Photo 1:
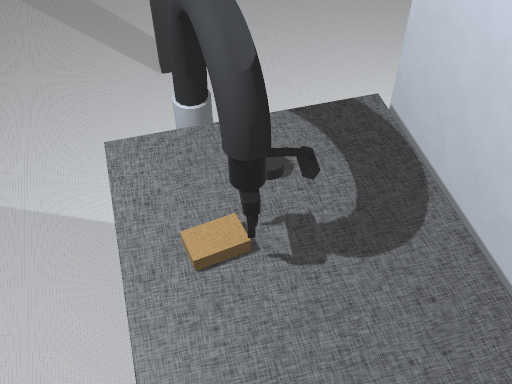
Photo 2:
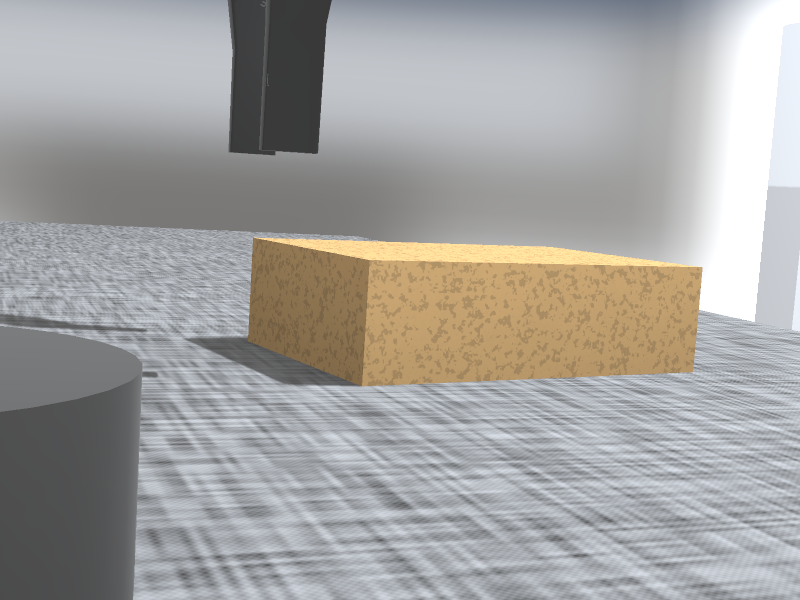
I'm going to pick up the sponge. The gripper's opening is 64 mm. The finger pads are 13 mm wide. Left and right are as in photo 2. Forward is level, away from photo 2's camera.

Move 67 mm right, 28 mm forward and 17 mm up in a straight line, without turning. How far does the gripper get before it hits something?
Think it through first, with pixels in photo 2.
Path of the gripper's tip: (268, 152) to (511, 111)
Height above the table: 55 mm to 72 mm
Nothing is in the way.
Answer: All the way
